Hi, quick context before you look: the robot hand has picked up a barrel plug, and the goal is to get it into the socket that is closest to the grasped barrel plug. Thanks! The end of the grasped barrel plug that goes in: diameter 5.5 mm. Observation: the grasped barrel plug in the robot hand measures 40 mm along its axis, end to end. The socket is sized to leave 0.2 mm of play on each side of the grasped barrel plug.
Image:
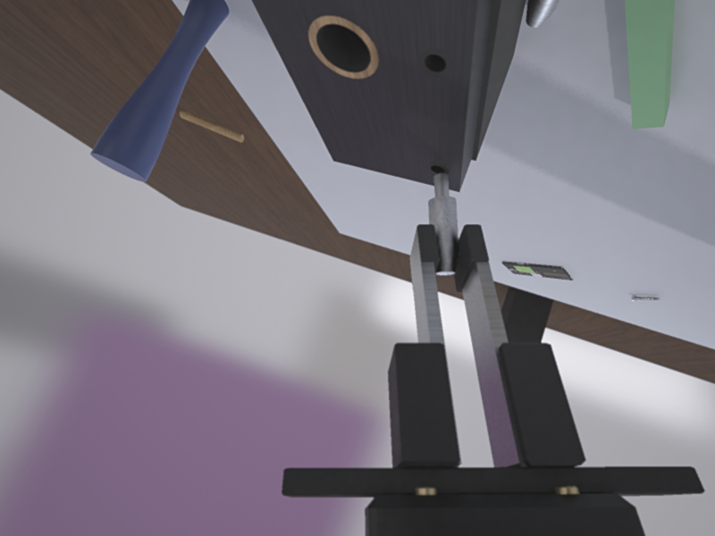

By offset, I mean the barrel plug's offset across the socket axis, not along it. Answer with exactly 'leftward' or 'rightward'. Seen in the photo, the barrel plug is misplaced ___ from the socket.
rightward

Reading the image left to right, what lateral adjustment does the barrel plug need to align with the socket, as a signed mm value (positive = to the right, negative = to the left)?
-1.9 mm

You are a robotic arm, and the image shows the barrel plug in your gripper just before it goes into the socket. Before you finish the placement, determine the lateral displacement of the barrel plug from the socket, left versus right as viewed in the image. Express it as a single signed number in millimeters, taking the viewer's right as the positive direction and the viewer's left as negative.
+1.9 mm

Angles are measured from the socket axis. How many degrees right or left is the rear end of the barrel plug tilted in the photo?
21° right.

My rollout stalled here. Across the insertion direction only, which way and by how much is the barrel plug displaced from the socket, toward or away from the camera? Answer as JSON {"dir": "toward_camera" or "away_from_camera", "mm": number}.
{"dir": "away_from_camera", "mm": 1.5}

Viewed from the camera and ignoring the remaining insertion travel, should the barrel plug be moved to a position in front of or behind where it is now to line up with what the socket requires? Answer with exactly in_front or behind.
in_front

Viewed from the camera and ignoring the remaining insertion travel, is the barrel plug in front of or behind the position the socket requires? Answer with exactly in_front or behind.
behind
